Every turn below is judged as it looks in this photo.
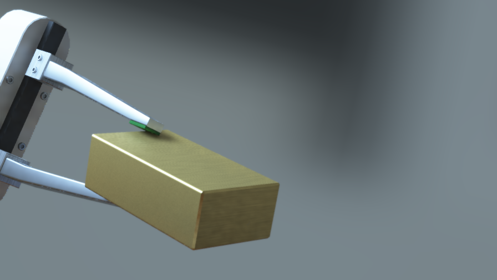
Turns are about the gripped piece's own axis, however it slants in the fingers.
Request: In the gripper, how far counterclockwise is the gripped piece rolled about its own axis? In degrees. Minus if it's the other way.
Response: 23
